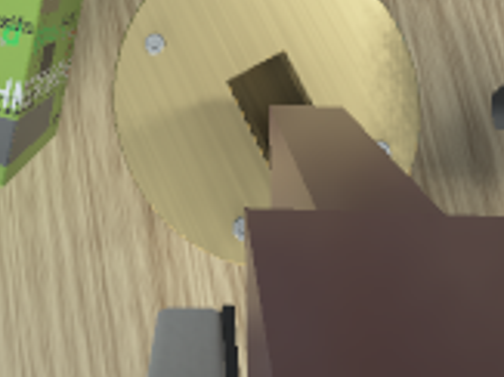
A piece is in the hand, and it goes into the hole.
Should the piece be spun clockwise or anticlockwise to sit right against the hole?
anticlockwise

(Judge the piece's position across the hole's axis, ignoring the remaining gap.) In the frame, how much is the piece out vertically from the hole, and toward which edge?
5.0 mm, toward the bottom edge

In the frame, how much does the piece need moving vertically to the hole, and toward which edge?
5.0 mm, toward the top edge

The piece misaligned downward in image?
Yes

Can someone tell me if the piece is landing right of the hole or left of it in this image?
It's landing right of it.

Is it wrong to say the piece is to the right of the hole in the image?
No

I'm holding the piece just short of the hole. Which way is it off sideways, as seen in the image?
Right.
